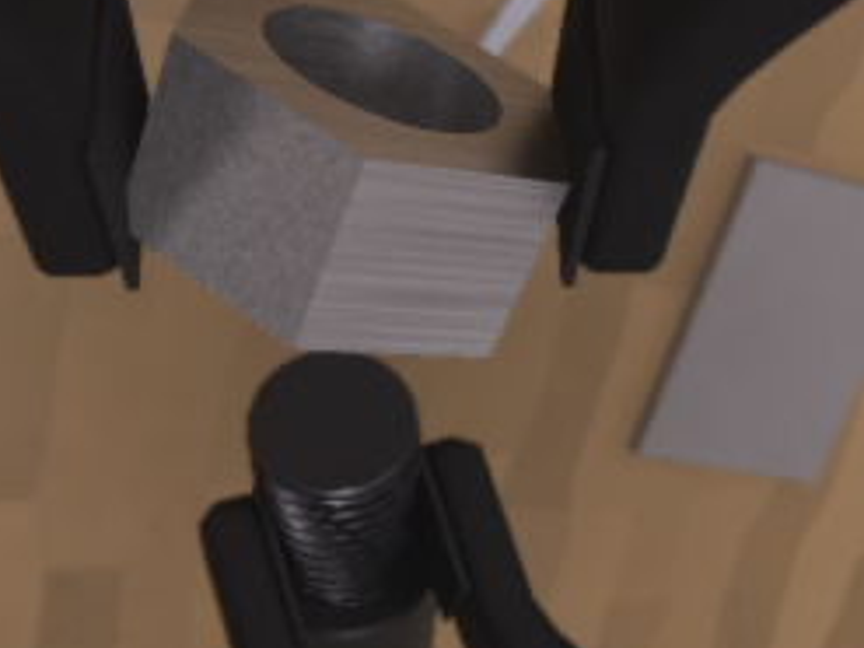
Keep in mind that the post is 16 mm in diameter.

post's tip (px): (333, 418)
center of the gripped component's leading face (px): (317, 245)
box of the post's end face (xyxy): [252, 350, 414, 490]
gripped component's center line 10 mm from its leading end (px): (365, 117)
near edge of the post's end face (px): (337, 490)
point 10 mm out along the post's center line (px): (330, 358)
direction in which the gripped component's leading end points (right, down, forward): [-0.35, 0.76, 0.55]
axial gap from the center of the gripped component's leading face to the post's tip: 32 mm
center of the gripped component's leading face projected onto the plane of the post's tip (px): (330, 465)
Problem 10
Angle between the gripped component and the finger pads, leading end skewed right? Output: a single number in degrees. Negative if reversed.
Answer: -20
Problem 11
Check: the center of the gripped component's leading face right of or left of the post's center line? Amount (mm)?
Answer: 0 mm
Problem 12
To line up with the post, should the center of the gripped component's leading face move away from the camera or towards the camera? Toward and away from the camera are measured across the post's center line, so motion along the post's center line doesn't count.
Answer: away
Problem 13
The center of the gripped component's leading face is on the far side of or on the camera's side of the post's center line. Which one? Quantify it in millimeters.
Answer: camera's side, 5 mm
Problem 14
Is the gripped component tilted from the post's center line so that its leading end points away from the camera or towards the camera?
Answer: towards
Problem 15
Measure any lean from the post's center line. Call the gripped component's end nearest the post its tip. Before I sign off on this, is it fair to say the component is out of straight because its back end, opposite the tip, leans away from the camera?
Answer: Yes
